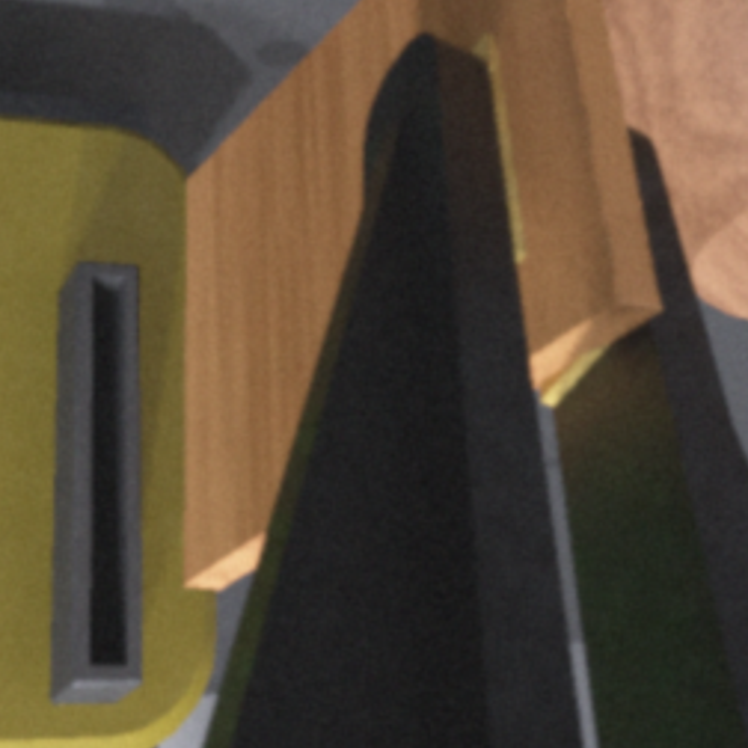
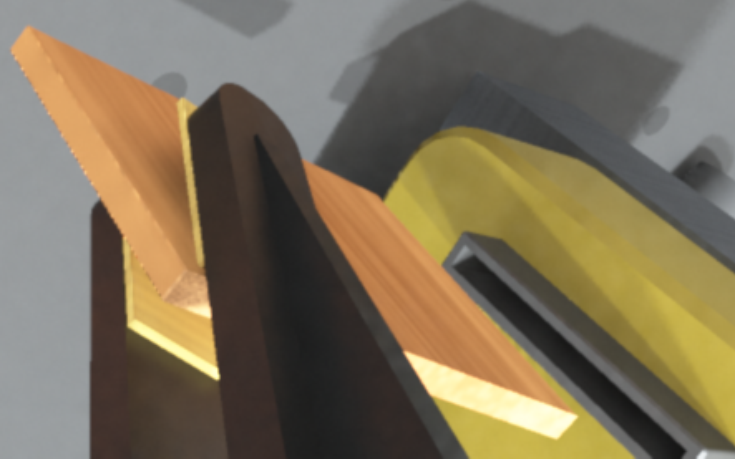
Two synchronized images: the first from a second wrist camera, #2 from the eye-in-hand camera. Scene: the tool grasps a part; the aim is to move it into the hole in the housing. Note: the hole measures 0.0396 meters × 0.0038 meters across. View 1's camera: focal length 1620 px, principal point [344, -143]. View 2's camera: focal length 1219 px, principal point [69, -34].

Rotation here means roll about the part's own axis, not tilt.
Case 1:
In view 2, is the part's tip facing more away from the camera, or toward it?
away
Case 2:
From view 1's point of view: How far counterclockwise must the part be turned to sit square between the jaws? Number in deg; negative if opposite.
-13
